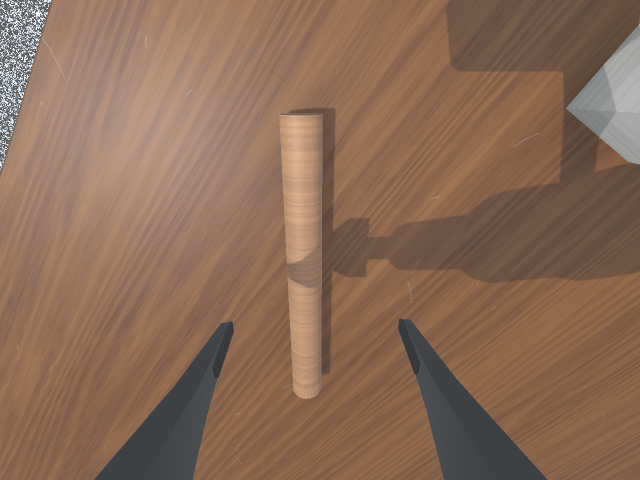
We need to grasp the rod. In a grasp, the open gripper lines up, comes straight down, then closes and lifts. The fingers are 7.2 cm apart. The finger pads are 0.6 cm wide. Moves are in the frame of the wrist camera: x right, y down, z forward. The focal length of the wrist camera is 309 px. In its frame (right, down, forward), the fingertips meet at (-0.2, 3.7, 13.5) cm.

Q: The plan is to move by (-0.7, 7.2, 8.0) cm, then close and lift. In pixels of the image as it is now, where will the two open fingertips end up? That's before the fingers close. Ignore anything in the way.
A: (256, 397) and (359, 395)

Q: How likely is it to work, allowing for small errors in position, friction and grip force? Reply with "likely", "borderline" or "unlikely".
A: unlikely

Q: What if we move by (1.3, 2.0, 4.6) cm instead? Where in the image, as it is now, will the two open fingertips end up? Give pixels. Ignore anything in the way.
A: (277, 337) and (400, 335)

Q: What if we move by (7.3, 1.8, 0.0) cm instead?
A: (400, 368) and (564, 364)

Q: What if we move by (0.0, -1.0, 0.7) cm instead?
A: (237, 299) and (394, 297)

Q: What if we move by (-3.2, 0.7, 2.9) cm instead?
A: (188, 323) and (324, 321)

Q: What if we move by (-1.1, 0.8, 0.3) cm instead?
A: (211, 341) and (372, 338)

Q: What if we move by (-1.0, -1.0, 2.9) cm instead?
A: (230, 292) and (365, 289)

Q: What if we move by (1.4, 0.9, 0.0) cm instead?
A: (264, 347) and (429, 344)
